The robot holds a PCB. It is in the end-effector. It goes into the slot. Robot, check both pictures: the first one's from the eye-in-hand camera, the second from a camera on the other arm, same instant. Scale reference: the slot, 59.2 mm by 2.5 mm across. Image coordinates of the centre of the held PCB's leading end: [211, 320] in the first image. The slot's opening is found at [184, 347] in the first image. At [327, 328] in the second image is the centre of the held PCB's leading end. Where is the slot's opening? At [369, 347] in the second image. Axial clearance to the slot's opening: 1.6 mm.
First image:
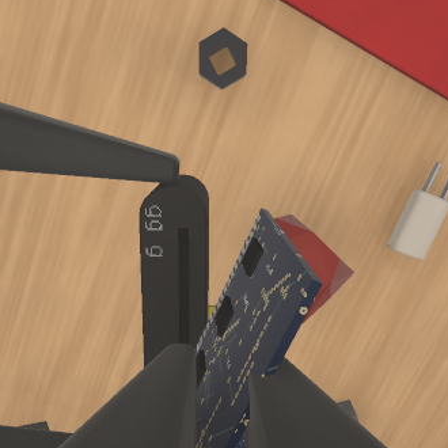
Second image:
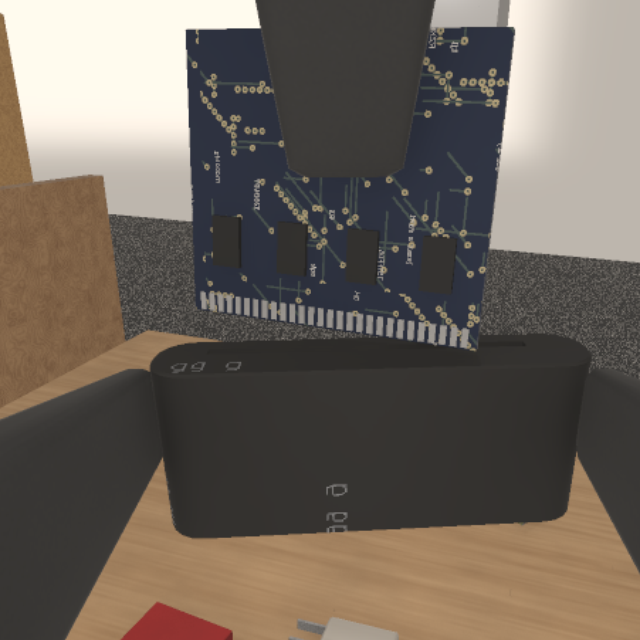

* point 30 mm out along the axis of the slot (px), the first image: [176, 403]
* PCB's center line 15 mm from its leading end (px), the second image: [330, 251]
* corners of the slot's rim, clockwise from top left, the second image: [209, 349], [522, 340], [526, 345], [206, 354]
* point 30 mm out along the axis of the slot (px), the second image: [370, 180]
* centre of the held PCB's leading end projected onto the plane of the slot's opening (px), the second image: [327, 335]
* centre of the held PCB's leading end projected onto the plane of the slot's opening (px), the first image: [211, 318]

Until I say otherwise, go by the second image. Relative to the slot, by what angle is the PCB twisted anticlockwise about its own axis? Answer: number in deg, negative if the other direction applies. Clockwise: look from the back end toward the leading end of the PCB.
-23

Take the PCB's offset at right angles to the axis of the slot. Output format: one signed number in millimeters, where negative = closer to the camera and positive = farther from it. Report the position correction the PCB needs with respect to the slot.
-6.4

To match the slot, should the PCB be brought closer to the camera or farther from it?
Closer

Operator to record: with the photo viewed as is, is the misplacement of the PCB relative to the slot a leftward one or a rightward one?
Leftward

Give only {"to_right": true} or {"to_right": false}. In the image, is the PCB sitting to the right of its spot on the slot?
{"to_right": false}

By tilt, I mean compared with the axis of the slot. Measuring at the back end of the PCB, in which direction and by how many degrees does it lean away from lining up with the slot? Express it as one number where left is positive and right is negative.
-3°

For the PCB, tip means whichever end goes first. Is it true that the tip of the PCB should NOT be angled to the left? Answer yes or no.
yes

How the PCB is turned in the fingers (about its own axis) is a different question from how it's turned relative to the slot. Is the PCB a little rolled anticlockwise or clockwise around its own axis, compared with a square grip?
clockwise

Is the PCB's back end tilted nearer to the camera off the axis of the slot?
no
